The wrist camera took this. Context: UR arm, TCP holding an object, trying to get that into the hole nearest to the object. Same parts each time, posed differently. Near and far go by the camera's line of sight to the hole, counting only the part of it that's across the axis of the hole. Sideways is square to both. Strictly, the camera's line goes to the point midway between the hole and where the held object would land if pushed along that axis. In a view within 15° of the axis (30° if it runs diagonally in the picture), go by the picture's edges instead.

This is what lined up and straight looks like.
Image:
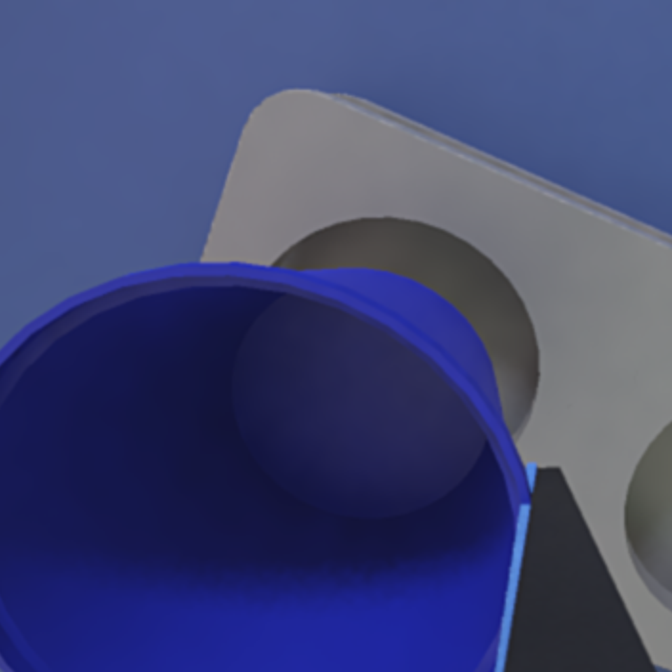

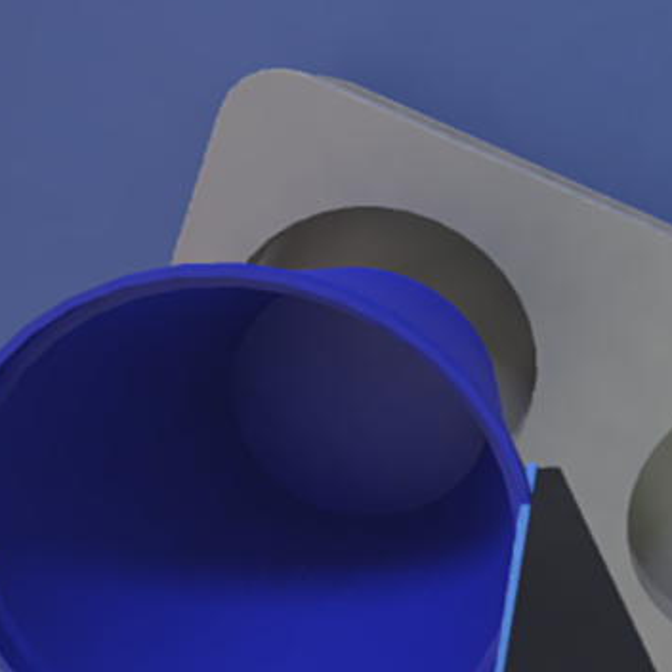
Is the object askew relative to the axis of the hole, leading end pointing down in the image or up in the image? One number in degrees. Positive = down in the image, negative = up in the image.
-0.1

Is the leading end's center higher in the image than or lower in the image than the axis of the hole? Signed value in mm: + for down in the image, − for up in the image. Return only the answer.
2.7

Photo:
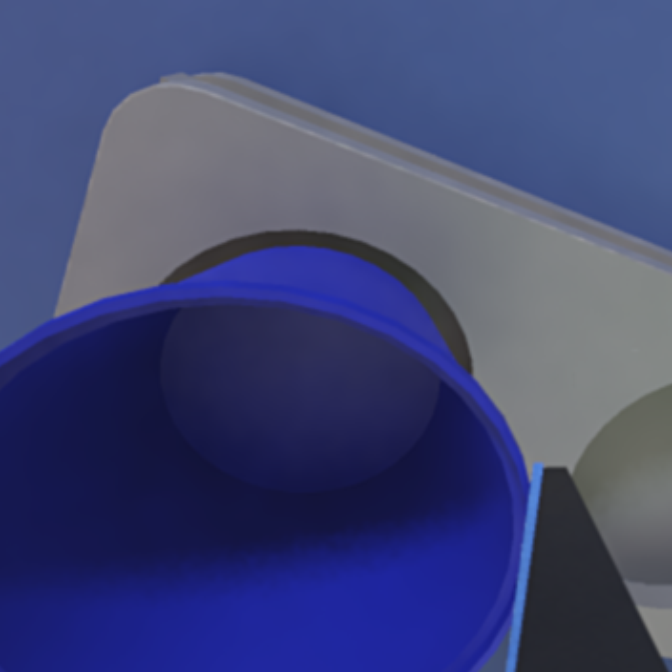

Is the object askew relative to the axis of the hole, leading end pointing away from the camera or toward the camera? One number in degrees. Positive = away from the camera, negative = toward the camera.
0.3

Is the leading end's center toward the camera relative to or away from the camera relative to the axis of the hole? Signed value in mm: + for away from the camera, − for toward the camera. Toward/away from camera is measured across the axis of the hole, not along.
-4.9

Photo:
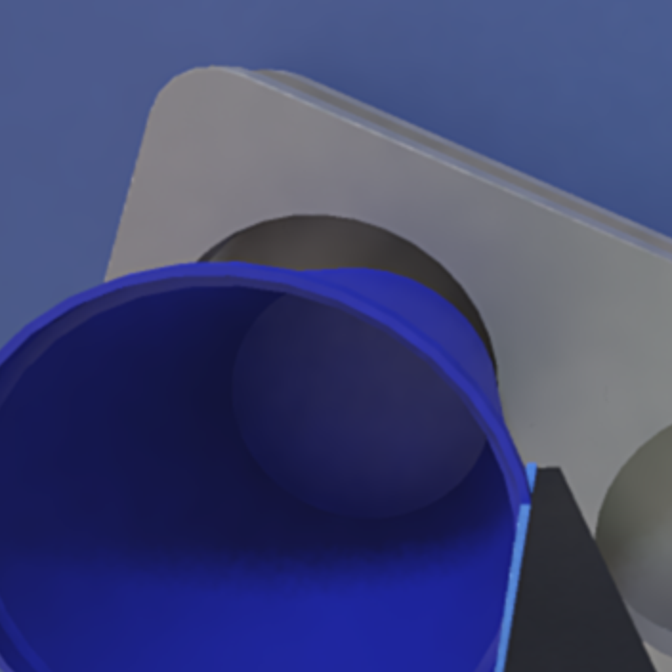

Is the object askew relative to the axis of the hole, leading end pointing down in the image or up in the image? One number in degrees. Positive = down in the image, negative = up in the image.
2.7

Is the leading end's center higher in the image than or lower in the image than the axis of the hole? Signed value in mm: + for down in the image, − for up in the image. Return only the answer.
2.4

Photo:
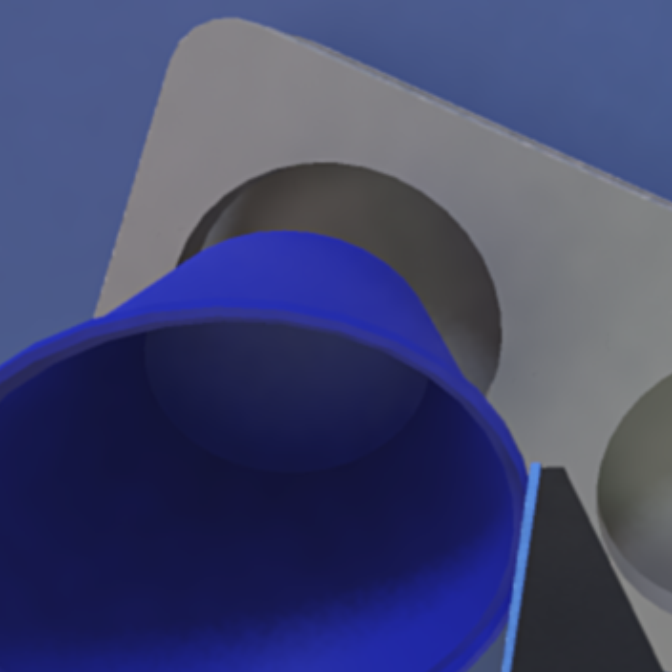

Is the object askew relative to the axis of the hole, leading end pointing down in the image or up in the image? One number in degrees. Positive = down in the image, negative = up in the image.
-11.9

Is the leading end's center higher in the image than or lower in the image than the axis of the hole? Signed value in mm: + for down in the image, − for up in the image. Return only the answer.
3.0

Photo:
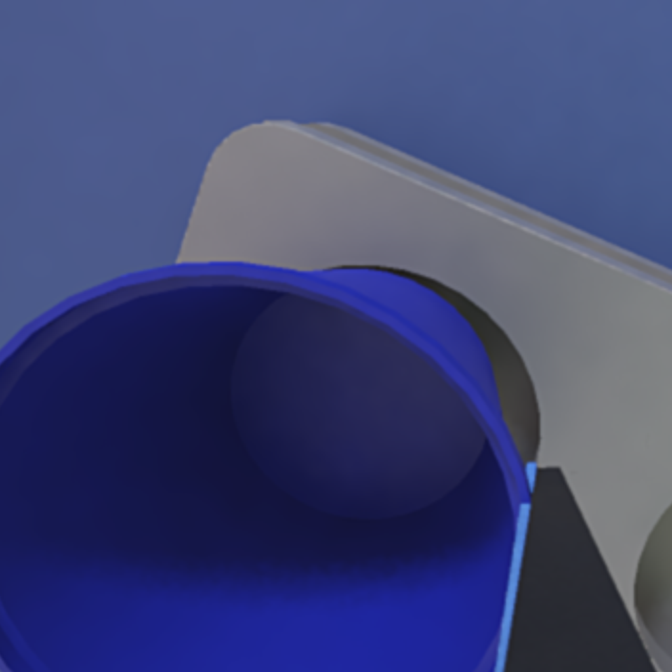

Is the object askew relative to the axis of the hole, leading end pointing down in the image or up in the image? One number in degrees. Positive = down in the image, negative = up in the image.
0.2

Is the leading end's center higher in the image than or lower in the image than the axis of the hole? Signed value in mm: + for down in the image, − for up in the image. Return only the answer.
-5.8

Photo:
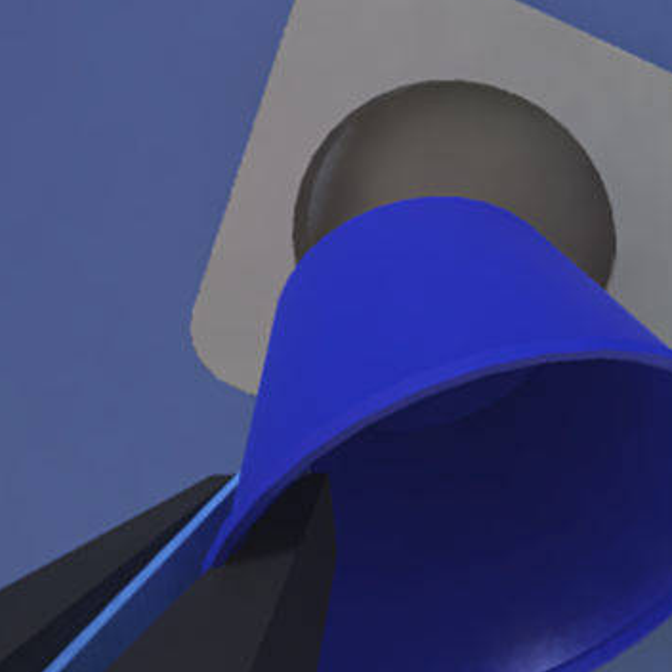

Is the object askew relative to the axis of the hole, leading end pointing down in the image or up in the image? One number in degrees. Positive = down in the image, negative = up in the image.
-22.9

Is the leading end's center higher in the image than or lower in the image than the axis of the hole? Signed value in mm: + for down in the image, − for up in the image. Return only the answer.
9.5

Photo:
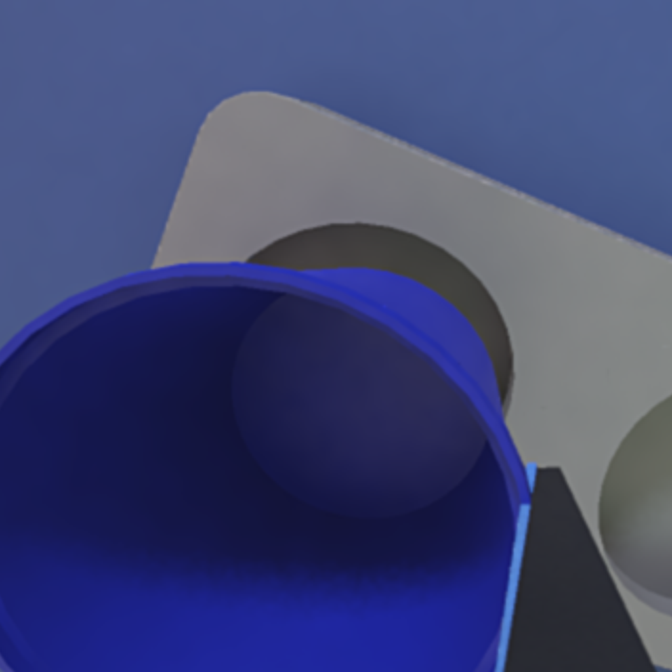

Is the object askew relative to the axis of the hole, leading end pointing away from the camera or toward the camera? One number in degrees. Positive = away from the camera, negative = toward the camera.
-4.5

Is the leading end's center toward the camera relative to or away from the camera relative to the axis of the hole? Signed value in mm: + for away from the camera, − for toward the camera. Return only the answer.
-1.3
